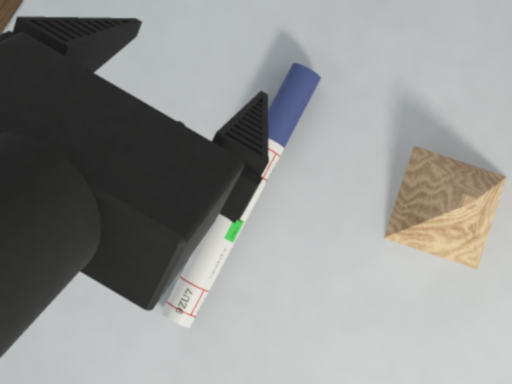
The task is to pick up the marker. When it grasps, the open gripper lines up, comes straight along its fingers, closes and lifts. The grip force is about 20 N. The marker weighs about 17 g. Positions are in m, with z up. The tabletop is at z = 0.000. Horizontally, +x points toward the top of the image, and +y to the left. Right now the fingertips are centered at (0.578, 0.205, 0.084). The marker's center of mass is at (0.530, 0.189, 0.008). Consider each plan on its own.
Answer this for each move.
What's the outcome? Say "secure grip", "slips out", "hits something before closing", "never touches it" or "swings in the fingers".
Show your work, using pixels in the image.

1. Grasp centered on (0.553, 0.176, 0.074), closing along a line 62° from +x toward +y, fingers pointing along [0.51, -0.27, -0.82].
Open fingertips: (210, 96) and (328, 159)
Their height above the table: 0.074 m
Way in: clear.
Between the pads: nothing. They close 0.068 m short of it.
Answer: never touches it

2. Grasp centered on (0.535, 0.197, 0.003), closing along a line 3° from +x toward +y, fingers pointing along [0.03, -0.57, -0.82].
Open fingertips: (223, 130) and (229, 238)
Their height above the table: 0.003 m
Way in: a finger hits the marker at (203, 246).
Answer: hits something before closing

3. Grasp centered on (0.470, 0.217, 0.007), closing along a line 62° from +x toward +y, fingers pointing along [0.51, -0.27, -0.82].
Open fingertips: (135, 287) and (233, 340)
Their height above the table: 0.007 m
Way in: clear.
The fingers overlap it by 0.010 m from their tips.
Width at the pads: 0.015 m
Once gripped, the pads press on it head-on.
Weight: about 17 g
Center of mass: (242, 193)
The pads can hold that.
Answer: secure grip

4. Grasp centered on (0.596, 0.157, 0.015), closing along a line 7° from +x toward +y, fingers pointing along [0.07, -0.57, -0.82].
Open fingertips: (300, 4) and (314, 114)
Their height above the table: 0.015 m
Way in: clear.
The fingers overlap it by 0.004 m from their tips.
They meet a corner or a slope.
That's too steep for friction to hold.
Answer: slips out

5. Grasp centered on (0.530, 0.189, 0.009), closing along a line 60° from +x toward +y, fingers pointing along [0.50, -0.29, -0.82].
Open fingertips: (194, 164) and (289, 219)
Their height above the table: 0.009 m
Way in: clear.
The fingers overlap it by 0.011 m from their tips.
Width at the pads: 0.015 m
Once gripped, the pads press on it head-on.
Weight: about 17 g
Center of mass: (242, 193)
The pads can hold that.
Answer: secure grip

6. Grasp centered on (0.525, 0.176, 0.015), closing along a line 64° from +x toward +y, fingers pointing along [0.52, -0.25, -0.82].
Open fingertips: (217, 178) and (318, 227)
Their height above the table: 0.015 m
Way in: clear.
The fingers overlap it by 0.003 m from their tips.
They meet a corner or a slope.
That's too steep for friction to hold.
Answer: slips out
